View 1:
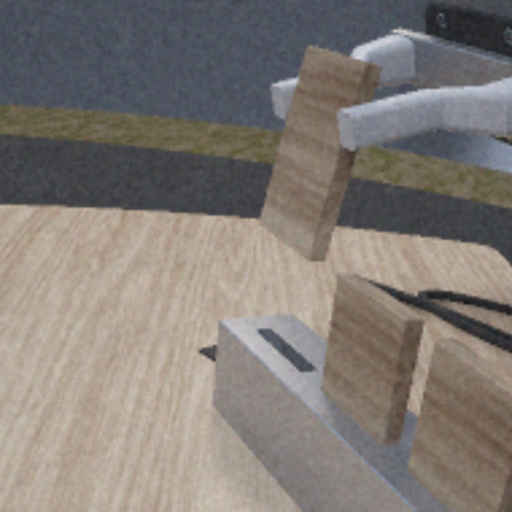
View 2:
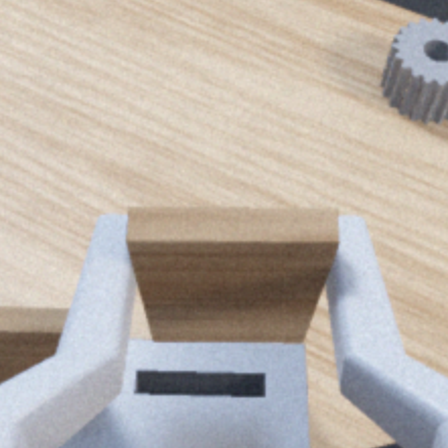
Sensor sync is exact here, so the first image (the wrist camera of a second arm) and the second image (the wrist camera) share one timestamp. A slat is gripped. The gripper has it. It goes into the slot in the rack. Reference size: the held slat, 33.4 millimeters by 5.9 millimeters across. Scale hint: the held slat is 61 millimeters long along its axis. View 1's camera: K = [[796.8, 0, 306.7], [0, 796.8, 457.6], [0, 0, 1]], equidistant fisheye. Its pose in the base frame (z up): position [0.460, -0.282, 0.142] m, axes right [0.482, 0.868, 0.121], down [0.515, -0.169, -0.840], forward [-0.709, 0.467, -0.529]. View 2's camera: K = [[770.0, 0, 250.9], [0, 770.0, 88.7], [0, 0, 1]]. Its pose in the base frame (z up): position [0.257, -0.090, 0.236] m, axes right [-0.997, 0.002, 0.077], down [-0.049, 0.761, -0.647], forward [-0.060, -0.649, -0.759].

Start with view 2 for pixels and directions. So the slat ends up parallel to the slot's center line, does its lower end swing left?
yes
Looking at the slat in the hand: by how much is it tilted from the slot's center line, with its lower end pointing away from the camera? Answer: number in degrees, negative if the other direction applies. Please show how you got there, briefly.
If it were straight, the slat would be seen about 23° from end-on
It's seen about 15° from end-on
Its top leans 23 - 15 = 8° closer to the camera, so its lower end points farther from the camera
Final answer: 8
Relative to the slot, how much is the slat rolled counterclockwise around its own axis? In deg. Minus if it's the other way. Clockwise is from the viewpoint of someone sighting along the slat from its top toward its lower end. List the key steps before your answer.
Across its lower end, its midline runs from (154, 329) to (302, 329)
Matched to the slot, that would run from (154, 328) to (302, 330)
So it's rolled about 1° counterclockwise
Final answer: 1
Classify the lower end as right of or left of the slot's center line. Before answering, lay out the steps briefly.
Lower end at (228, 329), slot at (200, 383)
Gap along the axis ≈ 35.0 mm
Pushed straight in, it lands at (221, 385)
Its miss has a component of 20.6 px right
Scale that way ≈ 3.86 px/mm
Offset = 20.6 / 3.86 = 5.3 mm
Final answer: right
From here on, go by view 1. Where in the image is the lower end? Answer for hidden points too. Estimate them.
(290, 242)
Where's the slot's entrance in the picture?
(285, 349)
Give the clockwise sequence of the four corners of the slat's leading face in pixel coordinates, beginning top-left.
(258, 224), (274, 226), (324, 262), (308, 260)
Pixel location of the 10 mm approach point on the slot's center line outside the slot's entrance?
(288, 321)
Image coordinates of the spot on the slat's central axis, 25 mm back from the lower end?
(311, 167)
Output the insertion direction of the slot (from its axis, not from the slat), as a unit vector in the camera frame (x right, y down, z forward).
[-0.12, 0.84, 0.53]
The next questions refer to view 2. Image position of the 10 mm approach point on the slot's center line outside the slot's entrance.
(201, 369)
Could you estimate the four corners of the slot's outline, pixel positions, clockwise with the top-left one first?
(136, 369), (265, 373), (265, 397), (133, 394)
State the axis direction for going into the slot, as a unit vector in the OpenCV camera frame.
[-0.08, 0.65, 0.76]
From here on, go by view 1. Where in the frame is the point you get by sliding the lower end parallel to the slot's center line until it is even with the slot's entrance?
(278, 342)
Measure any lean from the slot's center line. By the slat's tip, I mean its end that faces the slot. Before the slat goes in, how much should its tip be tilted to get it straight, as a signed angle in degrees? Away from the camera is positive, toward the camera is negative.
+2°
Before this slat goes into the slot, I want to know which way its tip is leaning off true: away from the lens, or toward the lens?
Toward the lens
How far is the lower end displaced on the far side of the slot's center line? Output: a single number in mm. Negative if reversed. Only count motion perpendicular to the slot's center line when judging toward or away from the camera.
4.7
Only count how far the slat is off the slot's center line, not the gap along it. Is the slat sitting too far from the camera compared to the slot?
Yes
